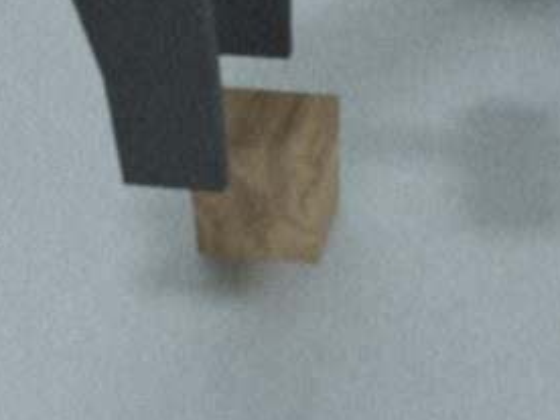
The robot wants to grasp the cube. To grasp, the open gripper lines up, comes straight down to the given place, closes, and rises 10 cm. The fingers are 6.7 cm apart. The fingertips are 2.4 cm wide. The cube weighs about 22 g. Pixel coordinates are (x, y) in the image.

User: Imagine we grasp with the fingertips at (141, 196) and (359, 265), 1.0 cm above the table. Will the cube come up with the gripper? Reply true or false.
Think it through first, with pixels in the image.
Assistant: Way in: clear.
The fingers overlap it by 2.3 cm from their tips.
Width at the pads: 3.5 cm
Once gripped, the pads press on it about 10° from head-on.
Weight: about 22 g
Center of mass: (269, 173), 1.3 cm horizontally from the middle of where it's gripped
The pads can hold that.
Answer: true
